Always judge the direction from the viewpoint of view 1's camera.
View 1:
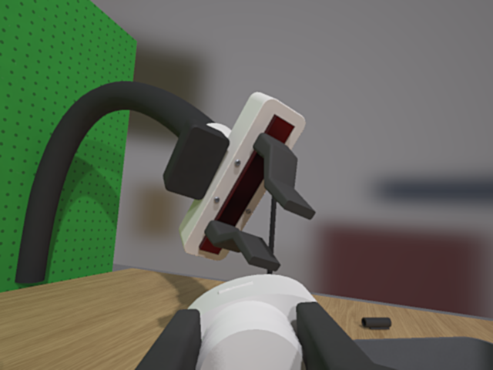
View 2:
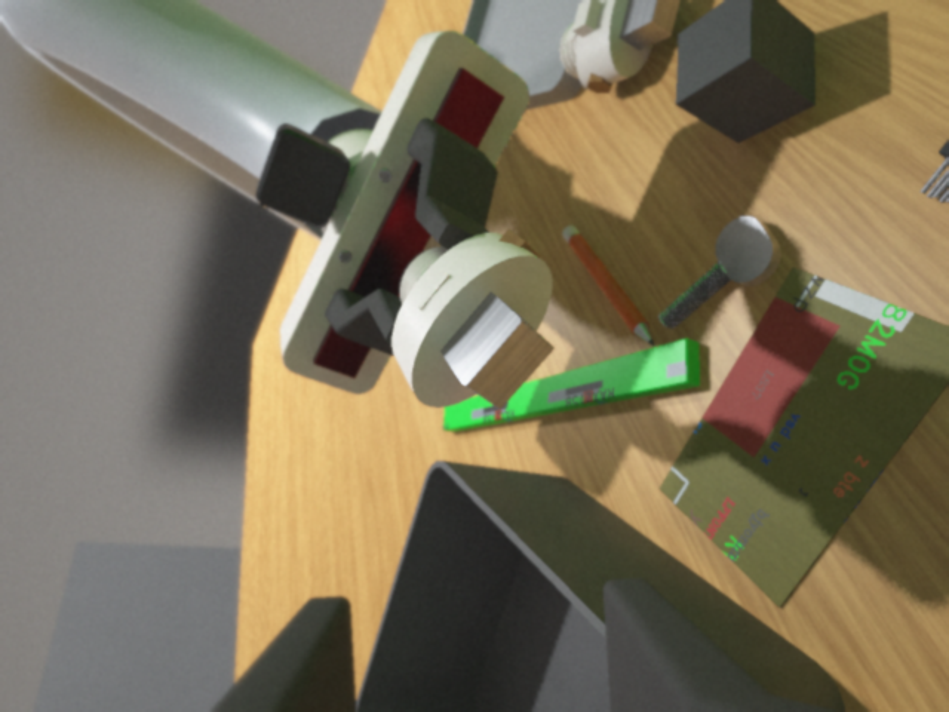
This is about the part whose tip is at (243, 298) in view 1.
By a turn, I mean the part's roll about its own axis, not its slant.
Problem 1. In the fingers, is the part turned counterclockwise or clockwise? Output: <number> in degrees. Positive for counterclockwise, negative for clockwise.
13
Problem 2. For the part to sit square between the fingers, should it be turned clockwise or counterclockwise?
Clockwise
